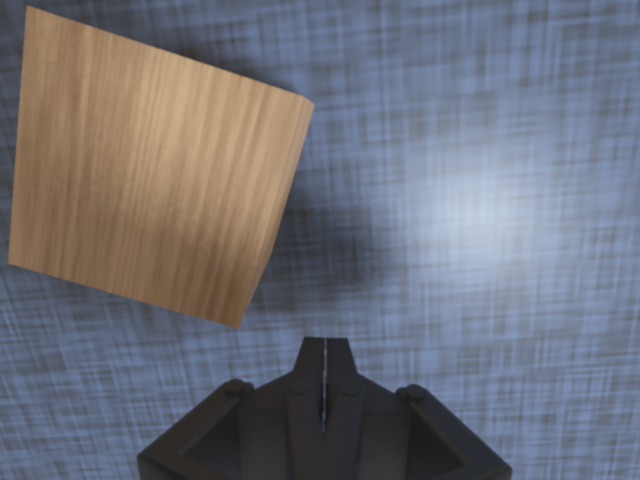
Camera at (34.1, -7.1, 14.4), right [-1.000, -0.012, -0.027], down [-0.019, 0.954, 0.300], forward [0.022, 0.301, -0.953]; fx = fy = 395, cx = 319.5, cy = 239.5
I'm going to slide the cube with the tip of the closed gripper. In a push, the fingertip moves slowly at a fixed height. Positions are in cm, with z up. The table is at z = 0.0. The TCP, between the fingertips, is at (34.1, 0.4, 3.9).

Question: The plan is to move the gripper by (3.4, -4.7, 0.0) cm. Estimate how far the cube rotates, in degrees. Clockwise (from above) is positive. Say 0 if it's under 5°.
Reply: 11
